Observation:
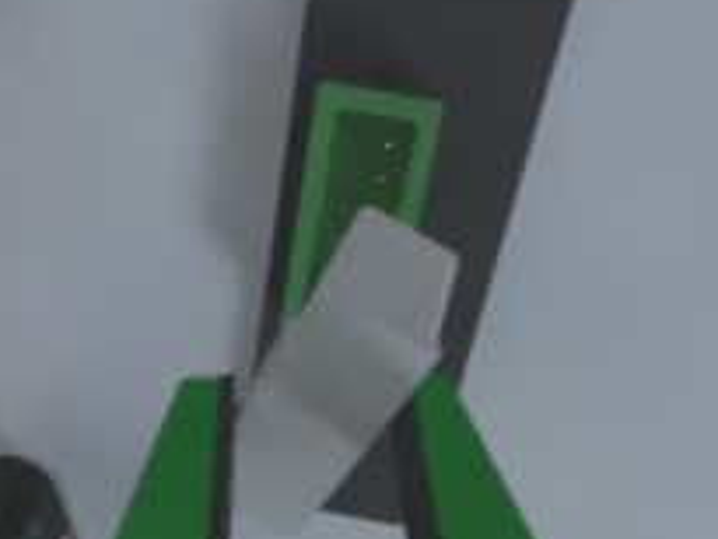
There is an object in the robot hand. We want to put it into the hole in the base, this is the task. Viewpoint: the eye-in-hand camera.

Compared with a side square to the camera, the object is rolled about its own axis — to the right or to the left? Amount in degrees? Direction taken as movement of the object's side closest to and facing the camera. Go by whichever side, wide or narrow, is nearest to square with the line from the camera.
8° right
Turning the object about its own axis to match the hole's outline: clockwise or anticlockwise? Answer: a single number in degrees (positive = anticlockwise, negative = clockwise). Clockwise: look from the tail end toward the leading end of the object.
18
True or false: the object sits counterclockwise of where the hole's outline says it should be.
False.
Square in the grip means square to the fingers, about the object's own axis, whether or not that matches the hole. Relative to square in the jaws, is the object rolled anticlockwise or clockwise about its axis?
Clockwise
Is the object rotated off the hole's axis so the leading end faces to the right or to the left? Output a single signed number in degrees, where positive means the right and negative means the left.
11
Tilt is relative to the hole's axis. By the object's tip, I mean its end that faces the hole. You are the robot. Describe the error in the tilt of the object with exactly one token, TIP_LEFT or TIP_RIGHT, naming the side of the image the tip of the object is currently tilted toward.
TIP_RIGHT
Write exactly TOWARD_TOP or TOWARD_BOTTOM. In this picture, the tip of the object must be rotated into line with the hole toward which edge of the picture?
TOWARD_BOTTOM
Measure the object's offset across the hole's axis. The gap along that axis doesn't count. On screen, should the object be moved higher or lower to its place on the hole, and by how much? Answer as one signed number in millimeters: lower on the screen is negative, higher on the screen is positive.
+6.7 mm
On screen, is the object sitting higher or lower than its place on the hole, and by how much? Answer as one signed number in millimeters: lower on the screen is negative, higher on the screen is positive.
-6.7 mm
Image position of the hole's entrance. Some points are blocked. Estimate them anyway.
(355, 226)
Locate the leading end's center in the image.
(346, 333)
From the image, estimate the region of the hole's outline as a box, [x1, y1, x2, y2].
[299, 107, 419, 331]
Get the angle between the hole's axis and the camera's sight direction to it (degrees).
12
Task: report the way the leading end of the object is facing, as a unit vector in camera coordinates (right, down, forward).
[0.30, -0.66, 0.69]
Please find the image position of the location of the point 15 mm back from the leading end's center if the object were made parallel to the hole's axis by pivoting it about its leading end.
(341, 372)
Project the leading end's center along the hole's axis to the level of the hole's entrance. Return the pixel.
(355, 261)
